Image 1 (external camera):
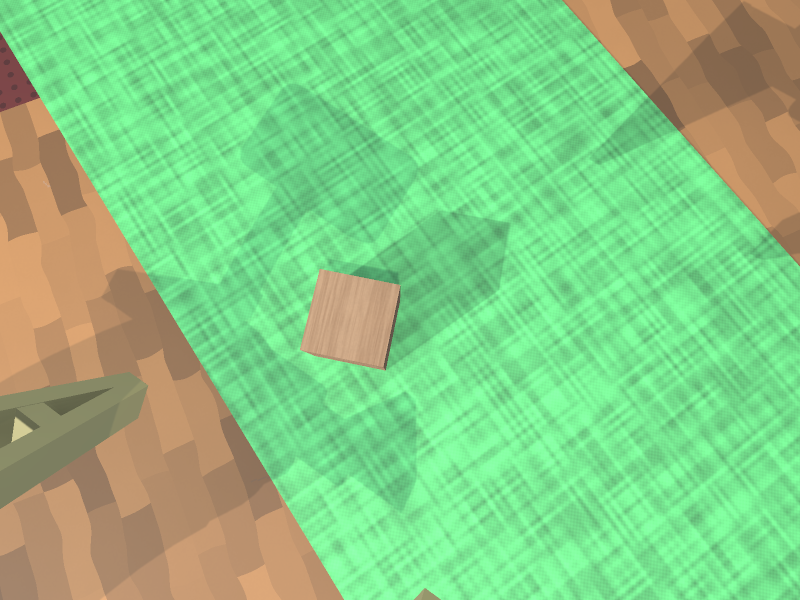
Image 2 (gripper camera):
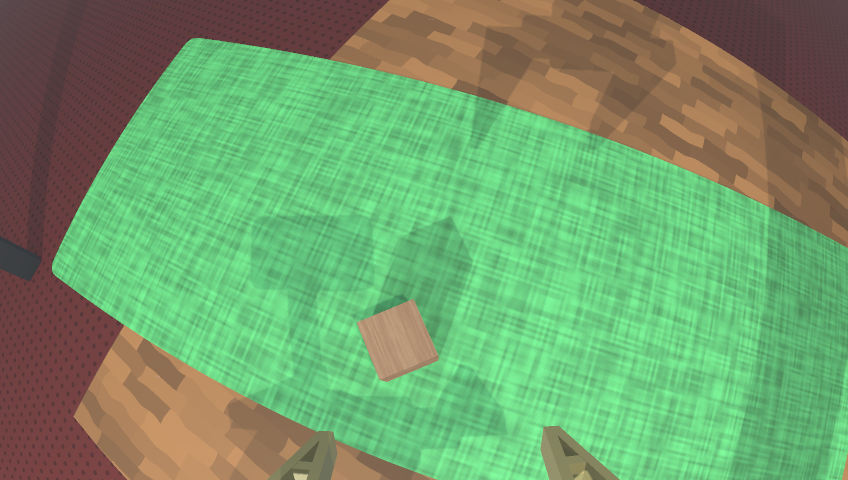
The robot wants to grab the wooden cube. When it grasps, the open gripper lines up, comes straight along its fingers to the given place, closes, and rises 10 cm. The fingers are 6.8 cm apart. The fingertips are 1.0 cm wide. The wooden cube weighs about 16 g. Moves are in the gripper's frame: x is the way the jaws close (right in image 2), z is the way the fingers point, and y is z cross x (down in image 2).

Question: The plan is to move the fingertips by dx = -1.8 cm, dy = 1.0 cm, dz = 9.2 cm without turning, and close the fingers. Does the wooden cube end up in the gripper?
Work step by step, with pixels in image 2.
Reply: Open fingertips: [337, 341] and [467, 340]
Their height above the table: 1.0 cm
Way in: clear.
The fingers overlap it by 2.7 cm from their tips.
Width at the pads: 3.7 cm
Once gripped, the pads press on it about 5° from head-on.
Weight: about 16 g
Center of mass: [399, 342]
The pads can hold that.
Answer: Yes.

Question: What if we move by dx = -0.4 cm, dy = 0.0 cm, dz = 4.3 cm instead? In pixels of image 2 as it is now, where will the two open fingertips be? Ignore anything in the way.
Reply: [346, 375] and [511, 372]

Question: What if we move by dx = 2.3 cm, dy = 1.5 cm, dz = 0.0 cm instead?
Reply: [406, 475] and [598, 462]

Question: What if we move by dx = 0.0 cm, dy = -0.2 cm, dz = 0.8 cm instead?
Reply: [338, 424] and [537, 419]

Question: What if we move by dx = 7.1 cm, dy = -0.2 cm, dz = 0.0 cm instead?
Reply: [552, 432] and [722, 405]

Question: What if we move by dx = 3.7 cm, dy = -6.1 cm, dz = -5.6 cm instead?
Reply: [455, 385] and [802, 342]

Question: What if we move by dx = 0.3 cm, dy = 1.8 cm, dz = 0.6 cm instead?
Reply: [354, 467] and [541, 462]

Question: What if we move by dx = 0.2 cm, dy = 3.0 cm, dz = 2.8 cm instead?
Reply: [360, 452] and [524, 448]
